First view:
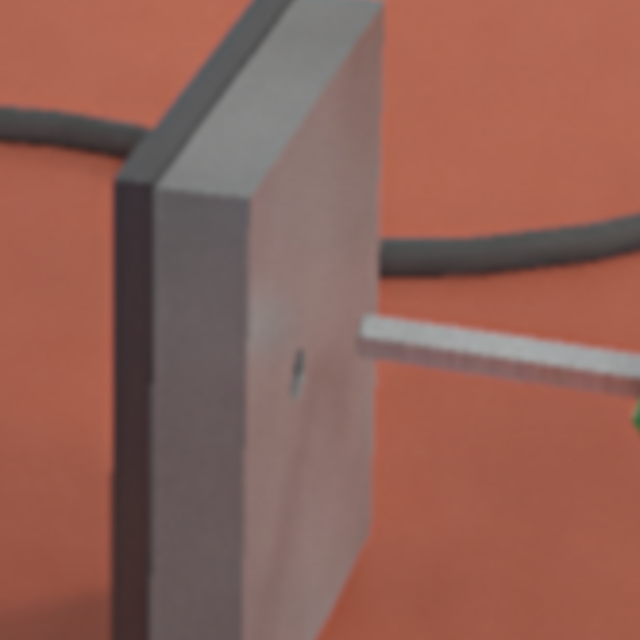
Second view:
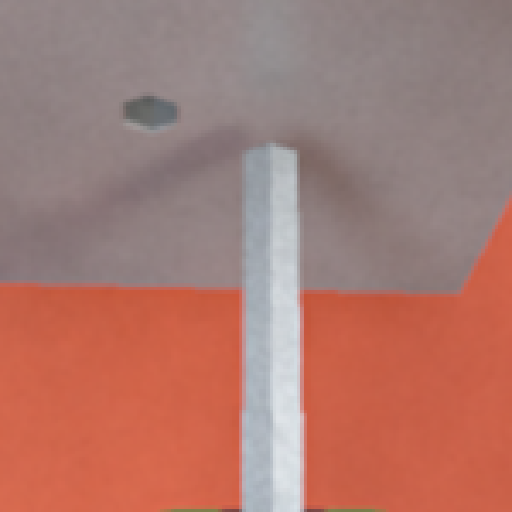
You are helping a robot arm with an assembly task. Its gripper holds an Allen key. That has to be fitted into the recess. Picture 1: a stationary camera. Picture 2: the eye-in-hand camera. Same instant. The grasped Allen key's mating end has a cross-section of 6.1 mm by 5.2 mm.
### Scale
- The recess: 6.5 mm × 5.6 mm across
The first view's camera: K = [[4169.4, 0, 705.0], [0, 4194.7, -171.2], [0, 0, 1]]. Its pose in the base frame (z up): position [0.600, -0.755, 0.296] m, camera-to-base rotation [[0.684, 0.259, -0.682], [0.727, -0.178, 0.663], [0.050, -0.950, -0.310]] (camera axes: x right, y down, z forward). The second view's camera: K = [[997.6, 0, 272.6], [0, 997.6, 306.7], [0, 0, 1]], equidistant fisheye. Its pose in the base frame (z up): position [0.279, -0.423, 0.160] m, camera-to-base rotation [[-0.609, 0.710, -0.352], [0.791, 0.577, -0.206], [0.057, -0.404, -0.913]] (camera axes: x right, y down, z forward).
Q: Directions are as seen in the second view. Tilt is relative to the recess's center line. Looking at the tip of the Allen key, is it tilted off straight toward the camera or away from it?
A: Toward
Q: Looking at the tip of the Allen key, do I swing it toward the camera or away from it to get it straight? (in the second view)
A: Away
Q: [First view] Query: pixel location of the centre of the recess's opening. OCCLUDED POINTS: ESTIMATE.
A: (298, 374)
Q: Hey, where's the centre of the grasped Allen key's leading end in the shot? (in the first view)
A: (361, 336)
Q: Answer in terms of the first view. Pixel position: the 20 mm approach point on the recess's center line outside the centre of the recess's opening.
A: (458, 393)
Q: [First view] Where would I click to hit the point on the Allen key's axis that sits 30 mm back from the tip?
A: (597, 371)
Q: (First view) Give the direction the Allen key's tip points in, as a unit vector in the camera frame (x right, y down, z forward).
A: [-0.98, -0.13, 0.12]
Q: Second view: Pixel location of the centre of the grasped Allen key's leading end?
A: (270, 156)
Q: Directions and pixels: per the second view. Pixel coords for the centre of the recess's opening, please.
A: (150, 114)
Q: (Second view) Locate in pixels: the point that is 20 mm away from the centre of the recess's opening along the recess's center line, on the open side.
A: (138, 287)
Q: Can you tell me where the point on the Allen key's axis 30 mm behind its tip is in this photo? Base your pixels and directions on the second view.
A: (272, 443)
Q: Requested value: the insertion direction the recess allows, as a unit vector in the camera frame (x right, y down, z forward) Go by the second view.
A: [0.00, -0.91, 0.40]
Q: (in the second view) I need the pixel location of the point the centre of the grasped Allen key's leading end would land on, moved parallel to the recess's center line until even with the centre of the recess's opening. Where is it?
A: (270, 117)
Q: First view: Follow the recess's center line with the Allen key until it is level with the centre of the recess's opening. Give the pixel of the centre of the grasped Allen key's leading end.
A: (323, 331)
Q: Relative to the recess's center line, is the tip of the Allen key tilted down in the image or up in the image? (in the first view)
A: Up
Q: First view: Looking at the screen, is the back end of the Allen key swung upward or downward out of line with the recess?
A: downward
